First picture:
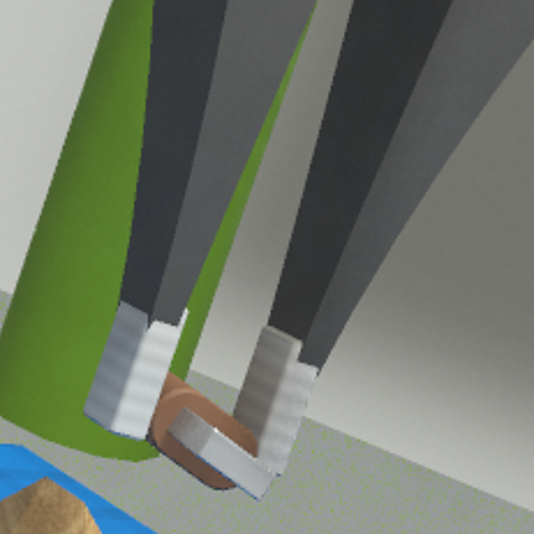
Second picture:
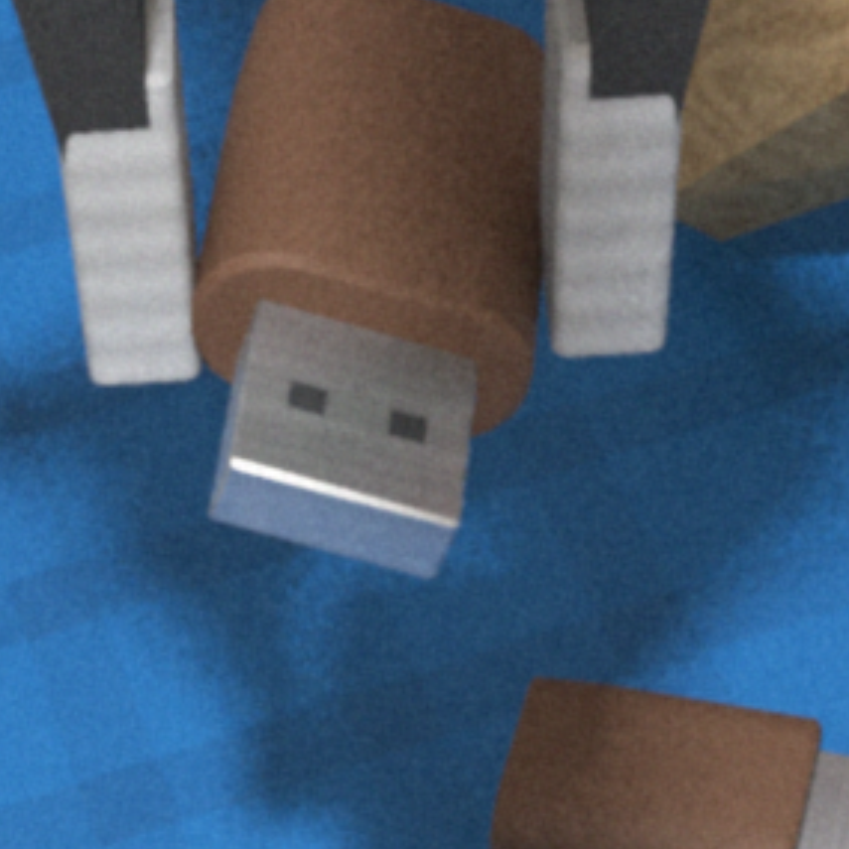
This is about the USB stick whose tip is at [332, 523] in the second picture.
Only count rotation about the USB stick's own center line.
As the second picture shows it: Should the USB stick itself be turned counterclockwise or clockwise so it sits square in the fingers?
counterclockwise

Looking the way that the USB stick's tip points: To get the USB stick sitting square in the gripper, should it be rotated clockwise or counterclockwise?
clockwise

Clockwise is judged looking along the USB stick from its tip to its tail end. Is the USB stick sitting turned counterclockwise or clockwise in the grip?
clockwise
